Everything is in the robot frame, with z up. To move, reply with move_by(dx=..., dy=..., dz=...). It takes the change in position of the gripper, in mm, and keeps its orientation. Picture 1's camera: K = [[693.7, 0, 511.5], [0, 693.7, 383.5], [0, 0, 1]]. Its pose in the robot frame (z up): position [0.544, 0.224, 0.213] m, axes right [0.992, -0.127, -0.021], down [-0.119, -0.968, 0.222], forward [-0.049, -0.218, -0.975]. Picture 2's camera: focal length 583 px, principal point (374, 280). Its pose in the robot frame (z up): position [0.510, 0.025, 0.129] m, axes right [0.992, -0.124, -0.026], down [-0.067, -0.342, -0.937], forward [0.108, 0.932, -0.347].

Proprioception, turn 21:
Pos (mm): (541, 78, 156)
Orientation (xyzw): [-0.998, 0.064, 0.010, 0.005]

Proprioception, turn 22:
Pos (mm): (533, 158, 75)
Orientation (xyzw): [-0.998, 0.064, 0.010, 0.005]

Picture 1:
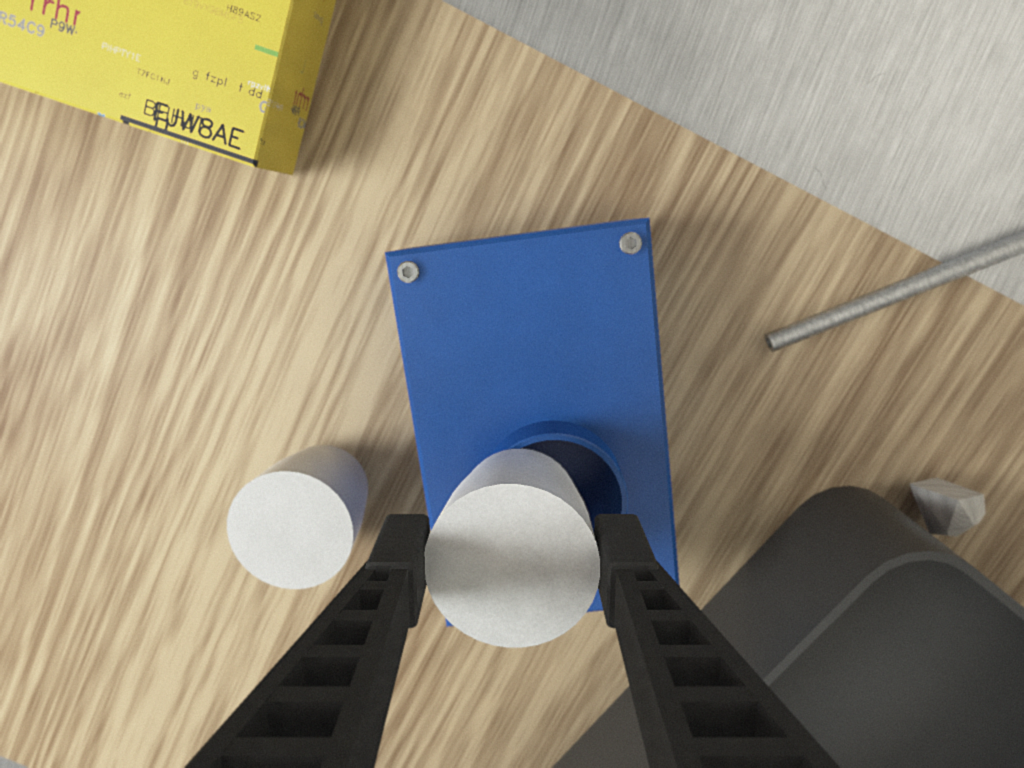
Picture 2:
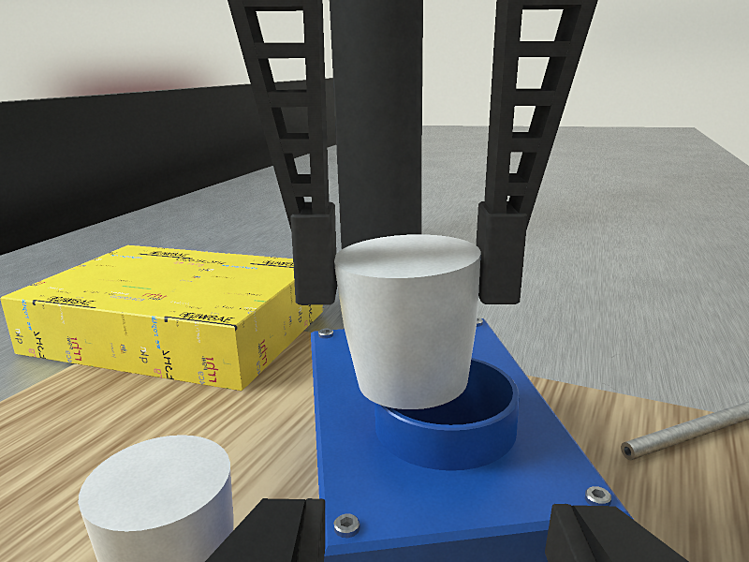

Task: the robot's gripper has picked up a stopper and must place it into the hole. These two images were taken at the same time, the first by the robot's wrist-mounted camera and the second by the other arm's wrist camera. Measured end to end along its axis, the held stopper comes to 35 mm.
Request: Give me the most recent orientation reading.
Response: [-0.998, 0.064, 0.010, 0.005]
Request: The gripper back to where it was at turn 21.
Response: move_by(dx=8, dy=-80, dz=81)
